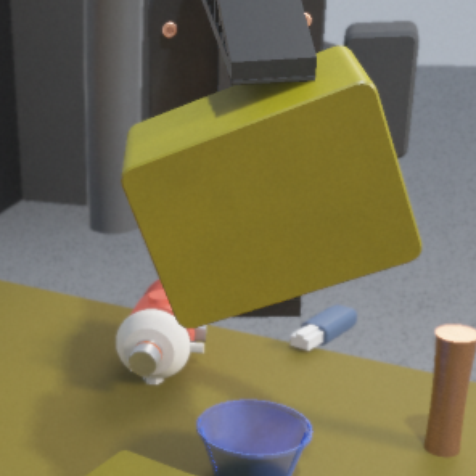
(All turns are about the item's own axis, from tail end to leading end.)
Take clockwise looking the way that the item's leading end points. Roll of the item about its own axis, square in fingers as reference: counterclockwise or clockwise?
Clockwise
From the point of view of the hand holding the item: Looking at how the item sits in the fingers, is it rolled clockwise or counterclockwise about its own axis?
Clockwise
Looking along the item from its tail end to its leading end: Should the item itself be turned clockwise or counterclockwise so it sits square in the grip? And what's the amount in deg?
Counterclockwise, 20°
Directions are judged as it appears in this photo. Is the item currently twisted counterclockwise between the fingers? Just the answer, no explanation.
Yes
